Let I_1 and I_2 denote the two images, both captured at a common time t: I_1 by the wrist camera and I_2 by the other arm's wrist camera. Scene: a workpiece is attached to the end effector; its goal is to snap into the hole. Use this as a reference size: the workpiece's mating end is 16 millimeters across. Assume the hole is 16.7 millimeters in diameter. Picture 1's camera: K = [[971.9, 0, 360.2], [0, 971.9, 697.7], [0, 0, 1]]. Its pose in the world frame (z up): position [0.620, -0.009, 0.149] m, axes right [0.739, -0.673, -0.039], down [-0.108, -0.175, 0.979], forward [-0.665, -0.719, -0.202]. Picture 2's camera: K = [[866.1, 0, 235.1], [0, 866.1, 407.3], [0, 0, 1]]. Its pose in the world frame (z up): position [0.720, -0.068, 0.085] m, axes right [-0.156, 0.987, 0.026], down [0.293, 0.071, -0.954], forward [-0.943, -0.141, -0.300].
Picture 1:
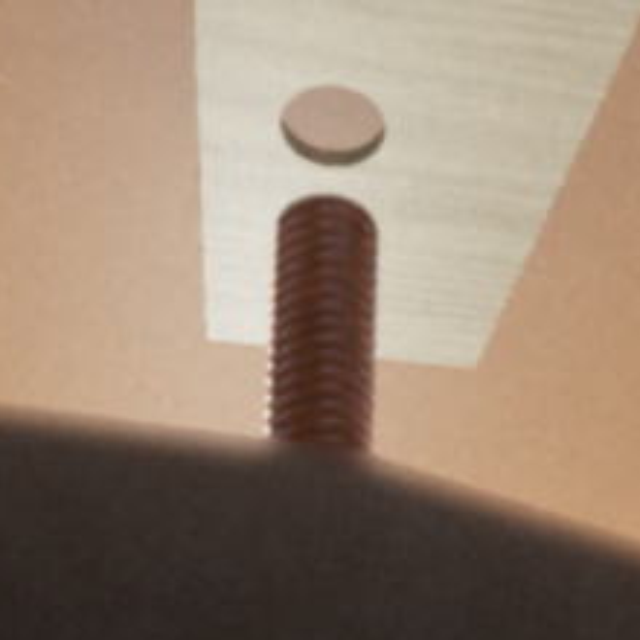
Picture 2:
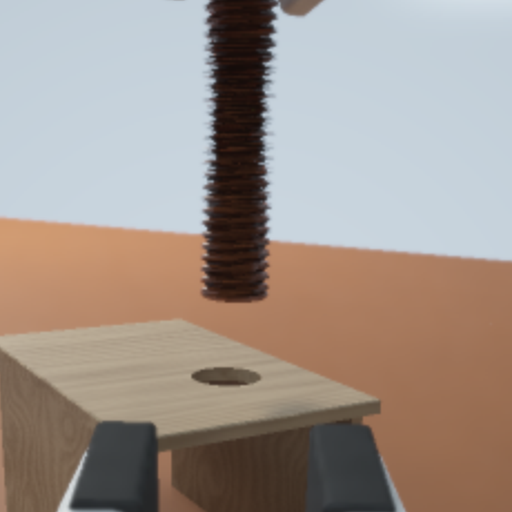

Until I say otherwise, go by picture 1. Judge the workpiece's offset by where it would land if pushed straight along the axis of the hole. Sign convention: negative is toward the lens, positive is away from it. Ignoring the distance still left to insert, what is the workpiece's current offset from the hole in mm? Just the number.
-2.3
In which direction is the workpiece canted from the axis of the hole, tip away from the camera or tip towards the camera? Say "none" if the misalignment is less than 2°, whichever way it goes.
none
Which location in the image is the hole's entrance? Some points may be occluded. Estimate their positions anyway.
(332, 128)
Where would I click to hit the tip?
(327, 228)
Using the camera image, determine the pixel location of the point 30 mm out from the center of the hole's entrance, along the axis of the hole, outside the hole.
(323, 299)
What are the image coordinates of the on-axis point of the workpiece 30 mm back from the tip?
(319, 409)
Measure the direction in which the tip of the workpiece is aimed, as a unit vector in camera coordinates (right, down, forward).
[0.03, -0.98, 0.22]
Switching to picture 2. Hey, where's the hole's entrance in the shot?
(226, 376)
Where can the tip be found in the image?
(234, 296)
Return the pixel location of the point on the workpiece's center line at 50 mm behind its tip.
(240, 60)
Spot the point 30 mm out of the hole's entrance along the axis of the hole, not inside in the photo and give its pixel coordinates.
(229, 248)
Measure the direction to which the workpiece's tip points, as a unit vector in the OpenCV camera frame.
[-0.02, 0.95, 0.32]
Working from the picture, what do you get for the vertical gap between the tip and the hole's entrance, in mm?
19.5 mm
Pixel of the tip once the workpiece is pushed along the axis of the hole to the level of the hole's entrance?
(232, 378)
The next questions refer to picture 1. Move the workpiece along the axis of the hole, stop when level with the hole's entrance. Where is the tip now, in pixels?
(332, 116)
